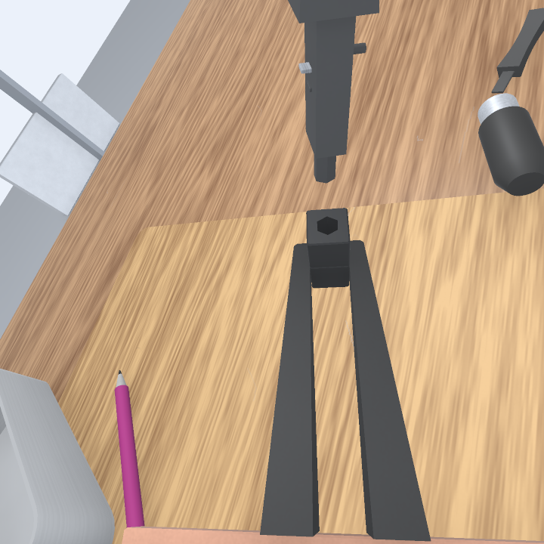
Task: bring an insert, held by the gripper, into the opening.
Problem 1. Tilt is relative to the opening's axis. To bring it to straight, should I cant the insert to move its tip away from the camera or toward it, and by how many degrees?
Tip away from the camera, 8°
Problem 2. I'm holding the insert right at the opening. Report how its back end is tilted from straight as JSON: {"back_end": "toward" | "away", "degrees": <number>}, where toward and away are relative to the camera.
{"back_end": "away", "degrees": 8}
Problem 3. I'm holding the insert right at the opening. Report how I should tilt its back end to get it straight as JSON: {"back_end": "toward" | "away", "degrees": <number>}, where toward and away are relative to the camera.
{"back_end": "toward", "degrees": 8}
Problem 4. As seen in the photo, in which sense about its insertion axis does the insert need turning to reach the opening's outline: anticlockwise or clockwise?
clockwise
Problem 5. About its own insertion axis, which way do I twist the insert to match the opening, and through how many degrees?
Clockwise, through 10 degrees.
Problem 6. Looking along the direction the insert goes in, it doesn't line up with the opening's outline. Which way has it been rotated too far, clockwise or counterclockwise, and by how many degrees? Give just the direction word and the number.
counterclockwise 10
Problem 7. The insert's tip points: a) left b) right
a
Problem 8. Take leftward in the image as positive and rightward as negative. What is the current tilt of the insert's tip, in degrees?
4°
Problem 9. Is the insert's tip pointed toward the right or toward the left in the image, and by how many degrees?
Toward the left, 4°
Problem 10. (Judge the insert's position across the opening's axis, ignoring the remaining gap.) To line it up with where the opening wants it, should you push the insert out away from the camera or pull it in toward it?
Pull in
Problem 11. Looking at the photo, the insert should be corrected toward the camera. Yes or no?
Yes
